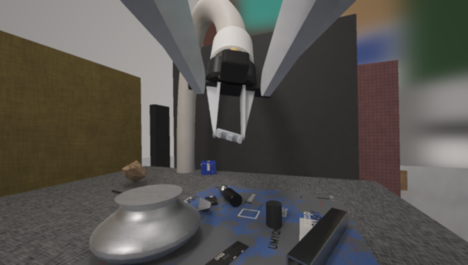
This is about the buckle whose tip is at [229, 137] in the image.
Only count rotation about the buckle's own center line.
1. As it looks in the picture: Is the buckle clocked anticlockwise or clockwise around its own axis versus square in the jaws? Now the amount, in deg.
11° clockwise
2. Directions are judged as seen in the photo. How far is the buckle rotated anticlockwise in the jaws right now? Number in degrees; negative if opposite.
-11
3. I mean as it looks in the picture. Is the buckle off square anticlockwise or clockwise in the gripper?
clockwise
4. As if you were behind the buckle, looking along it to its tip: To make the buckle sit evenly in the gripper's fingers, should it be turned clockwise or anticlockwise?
clockwise
